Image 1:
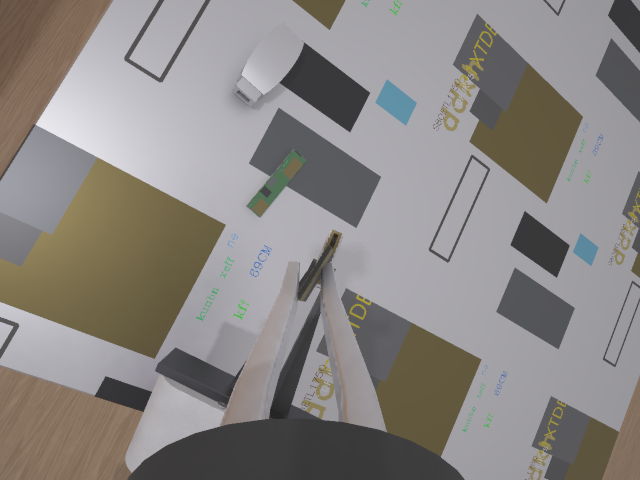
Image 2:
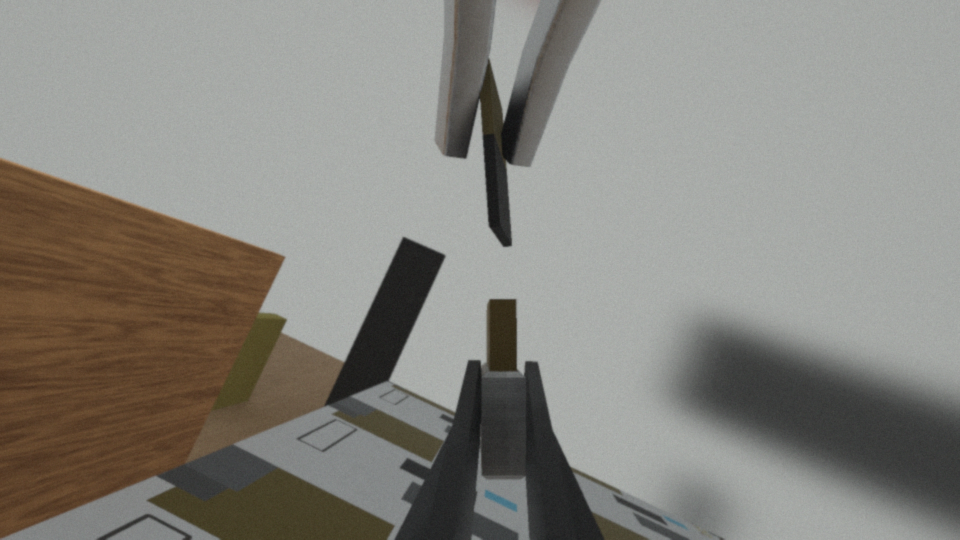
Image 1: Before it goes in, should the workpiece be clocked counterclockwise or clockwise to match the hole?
counterclockwise

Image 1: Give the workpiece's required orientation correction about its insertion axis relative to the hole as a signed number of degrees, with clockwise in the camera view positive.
-9°

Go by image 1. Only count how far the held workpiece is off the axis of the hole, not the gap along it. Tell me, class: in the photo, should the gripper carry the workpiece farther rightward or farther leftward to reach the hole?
It should carry it farther rightward.

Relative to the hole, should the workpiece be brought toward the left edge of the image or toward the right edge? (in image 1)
It should be brought toward the right edge.

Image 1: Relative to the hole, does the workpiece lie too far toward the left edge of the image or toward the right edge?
It lies too far toward the left edge.

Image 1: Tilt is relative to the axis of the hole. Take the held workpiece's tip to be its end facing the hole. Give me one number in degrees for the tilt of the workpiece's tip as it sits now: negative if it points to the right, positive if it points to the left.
-4°

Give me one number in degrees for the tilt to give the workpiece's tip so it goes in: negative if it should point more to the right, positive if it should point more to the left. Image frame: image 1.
+4°

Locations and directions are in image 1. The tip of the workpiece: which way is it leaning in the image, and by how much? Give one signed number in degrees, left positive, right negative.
-4°

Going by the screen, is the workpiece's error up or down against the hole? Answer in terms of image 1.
The error is down on the screen.

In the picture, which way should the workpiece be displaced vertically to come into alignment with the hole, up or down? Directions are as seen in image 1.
Up

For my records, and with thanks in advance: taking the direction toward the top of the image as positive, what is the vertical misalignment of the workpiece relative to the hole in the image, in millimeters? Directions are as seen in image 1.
-11.2 mm

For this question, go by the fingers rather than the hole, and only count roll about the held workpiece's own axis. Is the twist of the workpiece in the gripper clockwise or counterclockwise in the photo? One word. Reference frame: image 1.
clockwise

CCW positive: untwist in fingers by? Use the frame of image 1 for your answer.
+29°
